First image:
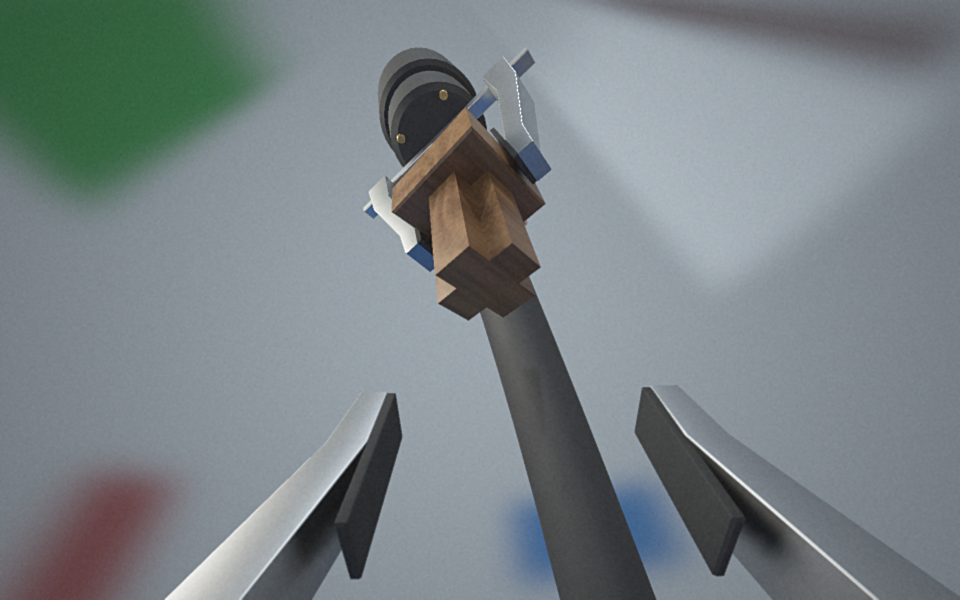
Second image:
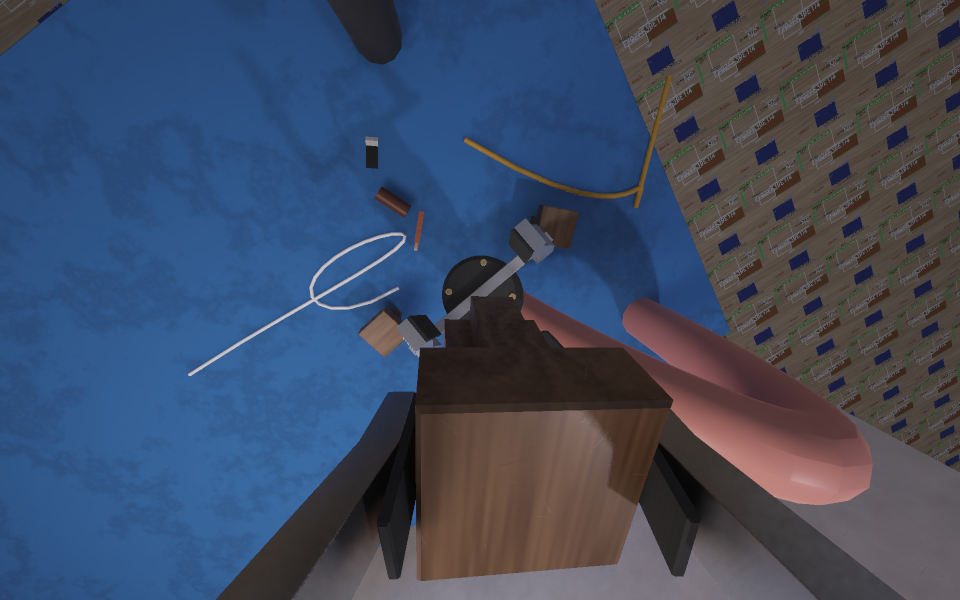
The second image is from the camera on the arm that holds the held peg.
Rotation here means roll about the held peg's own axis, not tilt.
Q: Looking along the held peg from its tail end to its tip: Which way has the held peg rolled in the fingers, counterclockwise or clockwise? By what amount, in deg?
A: clockwise, 6°

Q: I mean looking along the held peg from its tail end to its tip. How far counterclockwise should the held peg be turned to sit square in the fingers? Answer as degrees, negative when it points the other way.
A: 6

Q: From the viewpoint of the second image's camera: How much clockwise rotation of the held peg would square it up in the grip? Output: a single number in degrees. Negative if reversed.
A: -6

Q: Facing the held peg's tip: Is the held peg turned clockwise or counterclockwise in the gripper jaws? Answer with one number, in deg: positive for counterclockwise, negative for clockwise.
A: 6
